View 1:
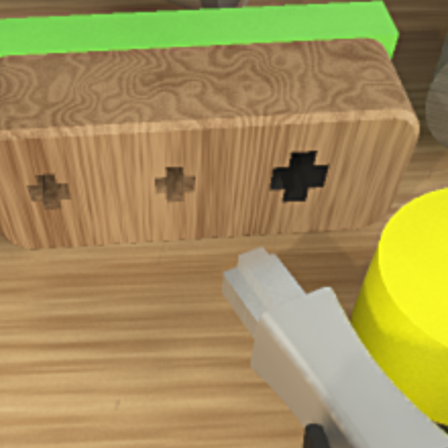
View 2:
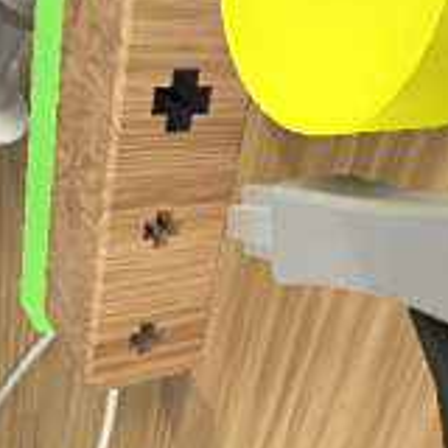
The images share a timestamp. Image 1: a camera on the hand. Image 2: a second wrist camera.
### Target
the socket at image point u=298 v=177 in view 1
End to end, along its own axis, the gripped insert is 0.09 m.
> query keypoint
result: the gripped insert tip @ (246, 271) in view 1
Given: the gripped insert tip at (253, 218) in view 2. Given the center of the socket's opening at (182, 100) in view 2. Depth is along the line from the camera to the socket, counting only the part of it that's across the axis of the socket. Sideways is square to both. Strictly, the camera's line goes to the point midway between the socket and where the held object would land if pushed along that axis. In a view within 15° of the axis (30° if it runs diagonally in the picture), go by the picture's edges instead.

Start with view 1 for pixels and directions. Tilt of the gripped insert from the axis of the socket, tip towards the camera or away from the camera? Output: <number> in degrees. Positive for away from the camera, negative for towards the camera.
-7.5
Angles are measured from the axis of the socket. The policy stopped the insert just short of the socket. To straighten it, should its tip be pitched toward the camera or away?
Its tip should be pitched away from the camera.
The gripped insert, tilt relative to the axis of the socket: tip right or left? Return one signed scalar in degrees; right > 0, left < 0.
-20.3
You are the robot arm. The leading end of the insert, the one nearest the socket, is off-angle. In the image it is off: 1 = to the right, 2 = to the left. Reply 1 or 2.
2
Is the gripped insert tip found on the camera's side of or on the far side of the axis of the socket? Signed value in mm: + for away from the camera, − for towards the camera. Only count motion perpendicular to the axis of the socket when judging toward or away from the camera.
0.3
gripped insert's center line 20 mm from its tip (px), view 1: (292, 334)
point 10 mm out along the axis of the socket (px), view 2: (206, 118)
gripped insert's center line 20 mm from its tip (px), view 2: (321, 229)
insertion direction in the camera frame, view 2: [-0.50, -0.49, 0.72]
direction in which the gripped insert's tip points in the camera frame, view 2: [-0.52, -0.13, 0.84]
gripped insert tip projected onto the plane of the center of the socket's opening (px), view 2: (193, 168)
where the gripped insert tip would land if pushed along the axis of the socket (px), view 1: (233, 200)
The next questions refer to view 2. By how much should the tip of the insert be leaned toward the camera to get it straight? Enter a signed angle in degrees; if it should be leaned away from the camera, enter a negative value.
12.1°
